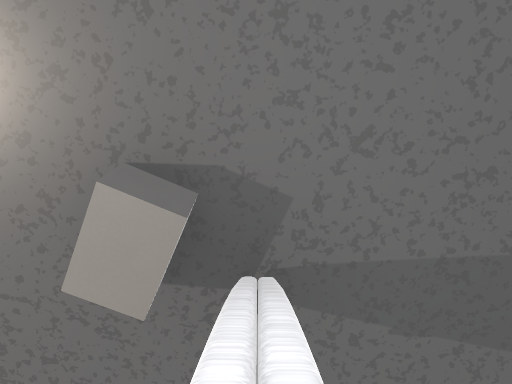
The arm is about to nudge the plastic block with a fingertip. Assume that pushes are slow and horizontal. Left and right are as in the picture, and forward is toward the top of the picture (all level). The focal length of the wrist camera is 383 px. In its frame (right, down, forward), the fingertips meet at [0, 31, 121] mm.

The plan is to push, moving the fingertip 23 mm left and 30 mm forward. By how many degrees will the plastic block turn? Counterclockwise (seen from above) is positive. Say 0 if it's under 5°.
35
